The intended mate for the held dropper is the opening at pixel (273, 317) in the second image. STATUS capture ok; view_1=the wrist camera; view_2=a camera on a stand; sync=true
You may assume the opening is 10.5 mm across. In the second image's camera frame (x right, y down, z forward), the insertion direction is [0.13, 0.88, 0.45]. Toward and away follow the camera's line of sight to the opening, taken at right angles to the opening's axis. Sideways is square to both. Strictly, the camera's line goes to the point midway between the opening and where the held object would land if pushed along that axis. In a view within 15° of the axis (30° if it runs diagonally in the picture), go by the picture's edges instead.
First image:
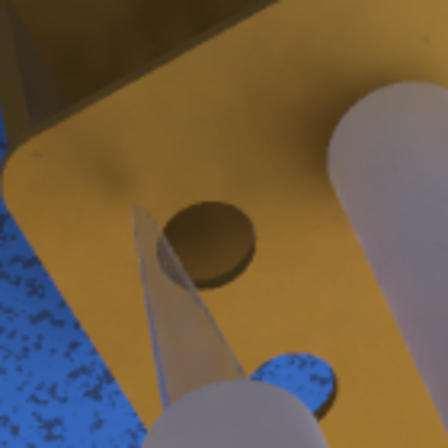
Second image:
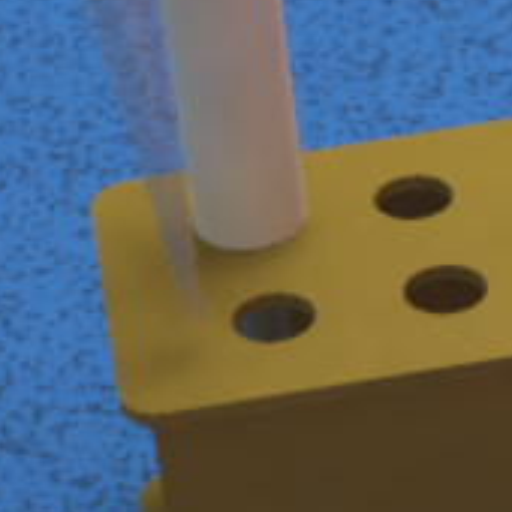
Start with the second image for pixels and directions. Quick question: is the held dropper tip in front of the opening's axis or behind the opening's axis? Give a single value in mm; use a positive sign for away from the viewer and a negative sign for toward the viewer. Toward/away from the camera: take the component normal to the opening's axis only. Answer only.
-4
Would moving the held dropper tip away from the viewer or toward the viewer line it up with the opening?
away
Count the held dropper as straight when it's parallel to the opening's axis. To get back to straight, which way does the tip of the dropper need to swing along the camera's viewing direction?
Away from the camera
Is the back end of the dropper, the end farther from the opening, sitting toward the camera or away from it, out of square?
Away from it
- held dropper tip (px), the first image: (139, 211)
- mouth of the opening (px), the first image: (206, 246)
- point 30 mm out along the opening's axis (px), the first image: (259, 402)
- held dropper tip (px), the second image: (196, 319)
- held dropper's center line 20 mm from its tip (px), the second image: (163, 179)
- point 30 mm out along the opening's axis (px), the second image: (246, 110)
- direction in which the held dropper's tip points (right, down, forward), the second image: [0.20, 0.89, 0.41]
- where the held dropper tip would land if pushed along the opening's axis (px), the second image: (200, 347)
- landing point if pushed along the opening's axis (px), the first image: (133, 192)
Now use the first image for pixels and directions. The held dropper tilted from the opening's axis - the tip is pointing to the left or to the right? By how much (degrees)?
left, 2°
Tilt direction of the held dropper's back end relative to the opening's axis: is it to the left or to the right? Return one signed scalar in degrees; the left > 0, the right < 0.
-2
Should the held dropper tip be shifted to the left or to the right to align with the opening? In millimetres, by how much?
right, 5 mm
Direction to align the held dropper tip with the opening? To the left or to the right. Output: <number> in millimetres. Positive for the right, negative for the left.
5
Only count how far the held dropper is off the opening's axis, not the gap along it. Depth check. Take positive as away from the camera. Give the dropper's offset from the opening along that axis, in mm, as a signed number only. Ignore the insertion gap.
-9
